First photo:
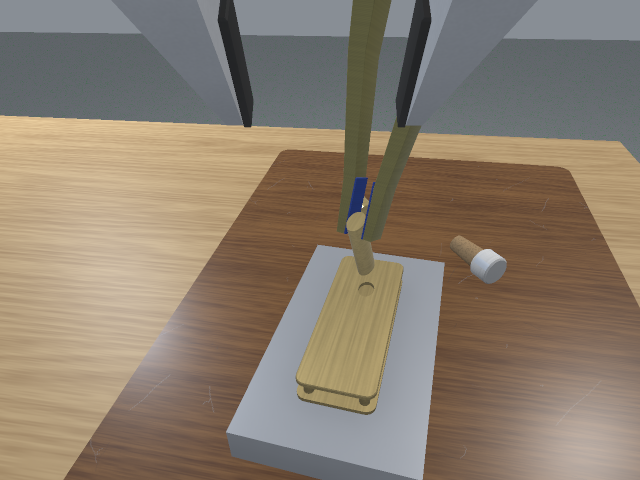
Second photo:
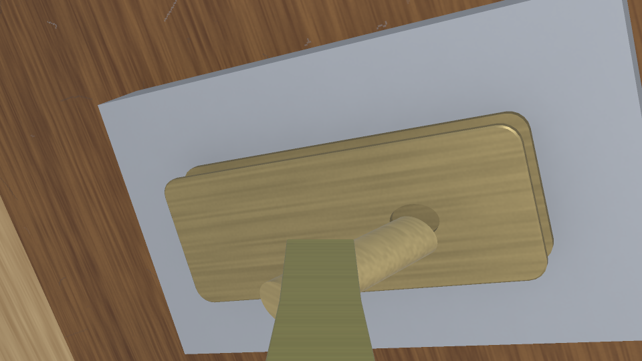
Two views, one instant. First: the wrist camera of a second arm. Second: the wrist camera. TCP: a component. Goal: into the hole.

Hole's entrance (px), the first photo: (366,289)
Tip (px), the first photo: (366,266)
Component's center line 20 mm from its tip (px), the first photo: (361,245)
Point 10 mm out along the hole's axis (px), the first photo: (366,274)
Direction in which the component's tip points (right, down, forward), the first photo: [0.19, 0.58, 0.79]
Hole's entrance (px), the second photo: (414,221)
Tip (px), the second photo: (414,235)
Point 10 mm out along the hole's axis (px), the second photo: (401,237)
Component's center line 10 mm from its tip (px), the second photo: (385,250)
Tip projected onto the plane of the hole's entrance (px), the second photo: (430,214)
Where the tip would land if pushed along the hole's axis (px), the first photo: (365,283)

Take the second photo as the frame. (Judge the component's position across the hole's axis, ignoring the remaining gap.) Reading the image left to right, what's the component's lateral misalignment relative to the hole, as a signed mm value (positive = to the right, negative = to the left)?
+4 mm

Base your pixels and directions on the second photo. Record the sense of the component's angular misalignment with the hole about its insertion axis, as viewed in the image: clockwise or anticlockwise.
clockwise

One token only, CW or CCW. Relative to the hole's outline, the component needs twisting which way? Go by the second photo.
CCW

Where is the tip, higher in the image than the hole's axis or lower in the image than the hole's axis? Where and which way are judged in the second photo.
Higher

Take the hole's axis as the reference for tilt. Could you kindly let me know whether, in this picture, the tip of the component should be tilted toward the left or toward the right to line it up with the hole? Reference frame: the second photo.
The tip should be tilted toward the left.

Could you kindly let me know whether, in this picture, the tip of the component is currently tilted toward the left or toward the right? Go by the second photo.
The tip is tilted toward the right.
